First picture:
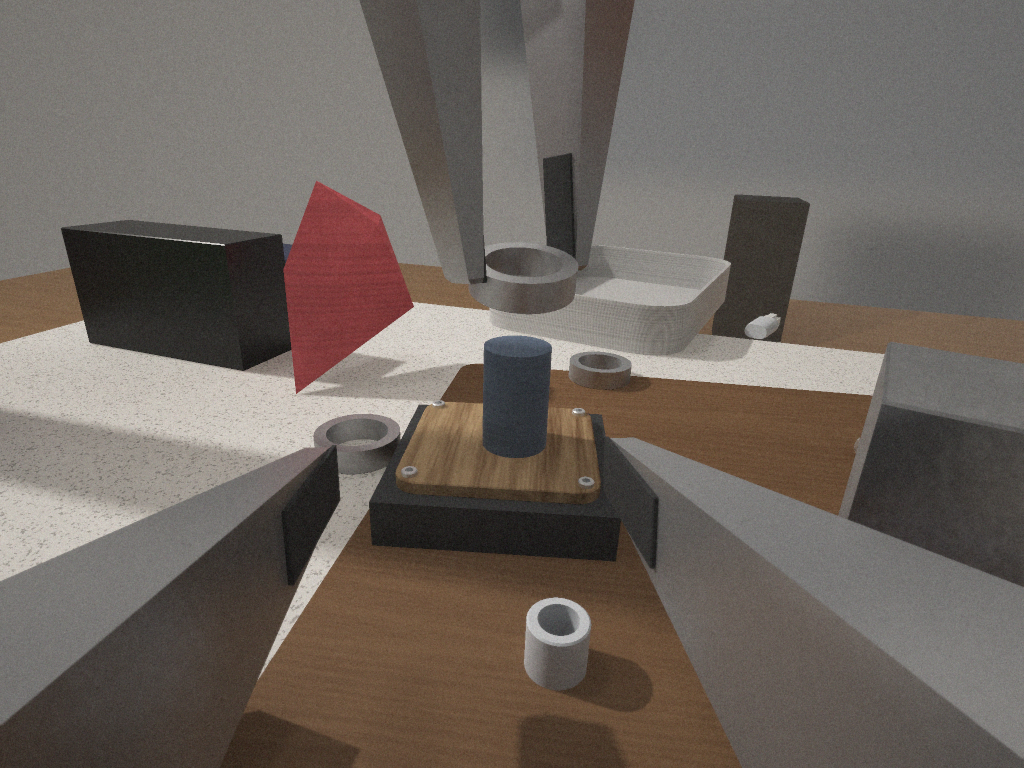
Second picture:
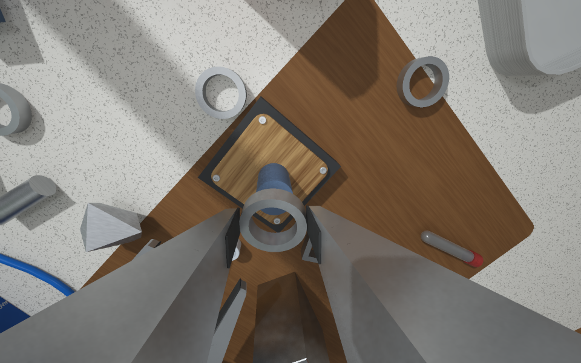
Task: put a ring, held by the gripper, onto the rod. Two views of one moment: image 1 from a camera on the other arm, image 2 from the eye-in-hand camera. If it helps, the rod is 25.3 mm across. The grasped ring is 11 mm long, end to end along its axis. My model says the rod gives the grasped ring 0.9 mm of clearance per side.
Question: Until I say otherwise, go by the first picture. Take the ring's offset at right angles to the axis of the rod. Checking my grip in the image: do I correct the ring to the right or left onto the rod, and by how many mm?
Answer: Left, 0.6 mm

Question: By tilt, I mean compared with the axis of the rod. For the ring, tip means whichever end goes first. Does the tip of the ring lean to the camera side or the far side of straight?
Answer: It leans to the far side, by 11°.

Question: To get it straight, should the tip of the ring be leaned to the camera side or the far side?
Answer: Lean it 11° to the camera side.

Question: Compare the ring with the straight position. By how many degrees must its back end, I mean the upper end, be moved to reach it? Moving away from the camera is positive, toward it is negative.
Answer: +11°

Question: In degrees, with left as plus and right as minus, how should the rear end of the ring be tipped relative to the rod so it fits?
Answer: +2°

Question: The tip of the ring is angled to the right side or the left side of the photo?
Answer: It is angled to the left side.

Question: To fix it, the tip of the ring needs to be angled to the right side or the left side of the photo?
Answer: It needs to be angled to the right side.

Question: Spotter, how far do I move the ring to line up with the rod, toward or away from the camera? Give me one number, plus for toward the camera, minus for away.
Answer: -1.5 mm

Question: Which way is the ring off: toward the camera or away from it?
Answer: Toward the camera, 1.5 mm.

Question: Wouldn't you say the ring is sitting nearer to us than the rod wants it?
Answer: Yes
